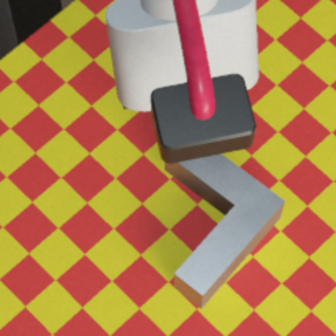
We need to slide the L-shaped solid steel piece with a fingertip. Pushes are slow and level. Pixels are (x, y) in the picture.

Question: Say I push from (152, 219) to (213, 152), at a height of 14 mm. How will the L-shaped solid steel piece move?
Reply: It slides, and turns clockwise by about 35° (seen from above).
